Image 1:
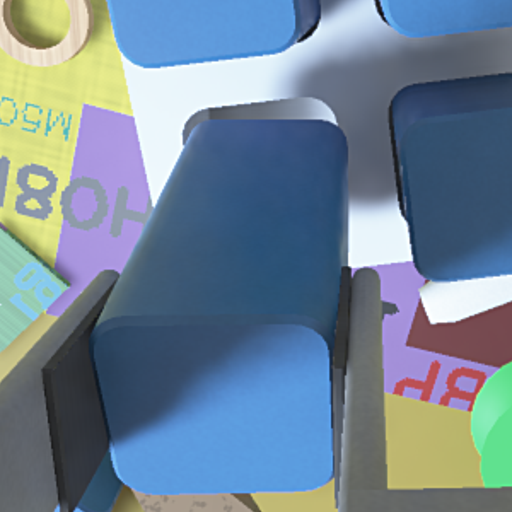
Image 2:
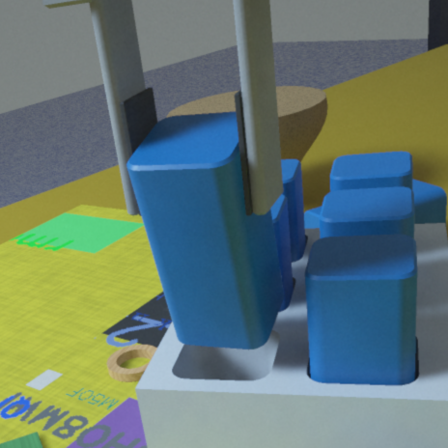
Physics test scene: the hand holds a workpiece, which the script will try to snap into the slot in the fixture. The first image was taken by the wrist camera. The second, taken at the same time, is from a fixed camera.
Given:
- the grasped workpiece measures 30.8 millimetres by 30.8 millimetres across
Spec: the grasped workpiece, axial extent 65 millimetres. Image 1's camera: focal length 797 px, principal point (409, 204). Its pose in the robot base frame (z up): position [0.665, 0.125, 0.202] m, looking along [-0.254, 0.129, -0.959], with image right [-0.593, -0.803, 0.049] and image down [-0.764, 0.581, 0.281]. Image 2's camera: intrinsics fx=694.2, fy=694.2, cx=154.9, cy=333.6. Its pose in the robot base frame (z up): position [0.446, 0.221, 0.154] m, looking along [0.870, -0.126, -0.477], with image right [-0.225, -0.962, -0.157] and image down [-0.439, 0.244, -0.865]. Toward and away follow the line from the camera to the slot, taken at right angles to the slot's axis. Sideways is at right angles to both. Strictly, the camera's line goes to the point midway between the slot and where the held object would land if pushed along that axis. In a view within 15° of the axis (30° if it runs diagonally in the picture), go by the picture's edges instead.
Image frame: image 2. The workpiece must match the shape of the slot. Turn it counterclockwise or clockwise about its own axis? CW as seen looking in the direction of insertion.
counterclockwise
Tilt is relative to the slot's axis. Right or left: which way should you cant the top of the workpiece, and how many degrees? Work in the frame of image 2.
Right, 4 degrees
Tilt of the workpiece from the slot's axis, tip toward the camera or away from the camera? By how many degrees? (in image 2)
away, 11 deg
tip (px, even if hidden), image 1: (272, 188)
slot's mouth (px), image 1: (267, 177)
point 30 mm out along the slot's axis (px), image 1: (247, 218)
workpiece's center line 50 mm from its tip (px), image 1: (236, 344)
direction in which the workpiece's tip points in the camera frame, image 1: [-0.05, -0.47, 0.88]
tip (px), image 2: (231, 317)
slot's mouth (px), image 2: (226, 352)
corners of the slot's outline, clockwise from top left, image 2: (191, 328), (282, 328), (268, 381), (167, 378)
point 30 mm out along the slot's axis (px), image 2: (216, 272)
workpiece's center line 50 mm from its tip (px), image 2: (201, 184)
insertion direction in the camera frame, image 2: [0.16, 0.86, 0.48]
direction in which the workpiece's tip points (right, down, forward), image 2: [0.24, 0.74, 0.63]
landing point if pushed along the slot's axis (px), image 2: (235, 351)
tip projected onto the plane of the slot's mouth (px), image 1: (279, 172)
